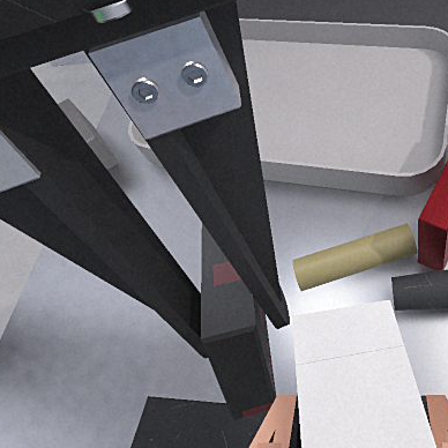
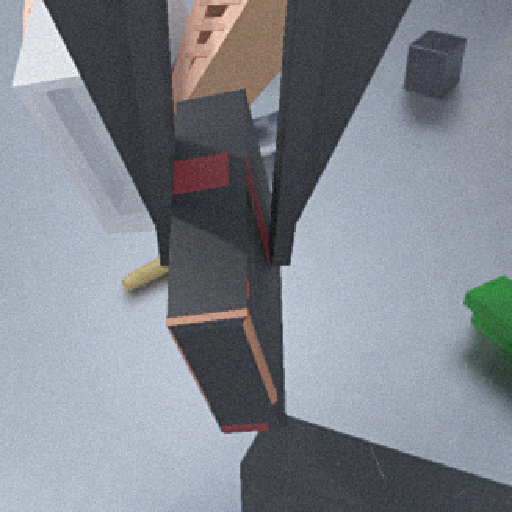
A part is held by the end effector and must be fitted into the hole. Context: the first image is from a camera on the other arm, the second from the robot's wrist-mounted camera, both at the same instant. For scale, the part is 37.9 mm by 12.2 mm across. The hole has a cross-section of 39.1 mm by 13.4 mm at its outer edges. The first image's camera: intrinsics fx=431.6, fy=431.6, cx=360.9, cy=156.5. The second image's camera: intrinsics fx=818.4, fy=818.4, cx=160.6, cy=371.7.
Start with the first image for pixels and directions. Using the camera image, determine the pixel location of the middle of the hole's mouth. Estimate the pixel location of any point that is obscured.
(344, 371)
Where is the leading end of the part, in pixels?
(243, 379)
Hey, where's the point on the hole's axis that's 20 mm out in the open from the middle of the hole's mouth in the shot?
(332, 306)
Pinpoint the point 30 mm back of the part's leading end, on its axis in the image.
(236, 285)
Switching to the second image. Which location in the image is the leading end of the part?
(232, 166)
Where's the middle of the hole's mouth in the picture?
(114, 163)
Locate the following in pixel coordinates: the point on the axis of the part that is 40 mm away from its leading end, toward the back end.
(232, 344)
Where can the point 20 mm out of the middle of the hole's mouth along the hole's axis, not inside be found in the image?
(100, 246)
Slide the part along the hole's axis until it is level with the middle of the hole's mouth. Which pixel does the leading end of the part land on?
(234, 152)
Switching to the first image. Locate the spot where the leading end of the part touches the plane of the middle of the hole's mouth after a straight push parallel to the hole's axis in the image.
(243, 392)
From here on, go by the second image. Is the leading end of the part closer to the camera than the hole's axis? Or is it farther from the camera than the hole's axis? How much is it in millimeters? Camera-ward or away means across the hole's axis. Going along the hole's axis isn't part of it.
Closer, 8.5 mm
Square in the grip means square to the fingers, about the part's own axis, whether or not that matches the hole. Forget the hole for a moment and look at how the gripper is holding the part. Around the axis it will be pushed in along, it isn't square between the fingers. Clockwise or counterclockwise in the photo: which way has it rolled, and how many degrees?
counterclockwise, 12 degrees
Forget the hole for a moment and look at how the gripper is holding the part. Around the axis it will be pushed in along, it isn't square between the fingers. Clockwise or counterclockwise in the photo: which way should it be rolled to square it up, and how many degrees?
clockwise, 12 degrees
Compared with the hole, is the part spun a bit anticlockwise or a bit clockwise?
clockwise
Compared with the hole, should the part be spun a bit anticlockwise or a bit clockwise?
anticlockwise
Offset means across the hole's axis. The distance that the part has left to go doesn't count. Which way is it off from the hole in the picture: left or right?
Right
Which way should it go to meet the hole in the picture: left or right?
Left
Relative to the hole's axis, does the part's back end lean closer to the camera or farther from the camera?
Closer
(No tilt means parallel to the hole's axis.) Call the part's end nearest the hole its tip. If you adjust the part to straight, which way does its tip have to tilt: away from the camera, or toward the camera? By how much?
Toward the camera, 5 degrees
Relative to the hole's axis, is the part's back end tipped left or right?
Right
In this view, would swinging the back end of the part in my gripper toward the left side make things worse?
No
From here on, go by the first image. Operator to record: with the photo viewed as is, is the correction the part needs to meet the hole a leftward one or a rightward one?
Rightward
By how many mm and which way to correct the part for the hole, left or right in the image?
24.7 mm right
